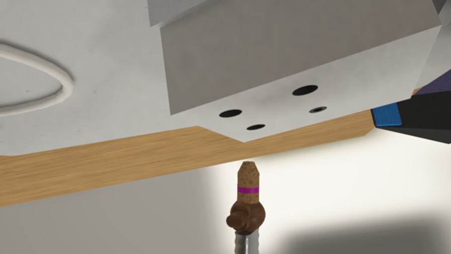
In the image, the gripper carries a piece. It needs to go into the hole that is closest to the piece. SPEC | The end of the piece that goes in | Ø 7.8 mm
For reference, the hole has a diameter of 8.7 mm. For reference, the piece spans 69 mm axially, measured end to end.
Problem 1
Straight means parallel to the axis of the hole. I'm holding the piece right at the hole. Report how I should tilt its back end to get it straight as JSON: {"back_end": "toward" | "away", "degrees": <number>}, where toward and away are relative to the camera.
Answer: {"back_end": "toward", "degrees": 15}

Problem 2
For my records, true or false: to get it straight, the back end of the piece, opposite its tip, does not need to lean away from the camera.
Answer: True

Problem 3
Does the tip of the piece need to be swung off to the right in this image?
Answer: No.

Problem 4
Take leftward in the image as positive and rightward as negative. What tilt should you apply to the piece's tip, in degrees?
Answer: 11°

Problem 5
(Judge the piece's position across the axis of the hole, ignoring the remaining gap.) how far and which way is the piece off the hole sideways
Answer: 3.3 mm right
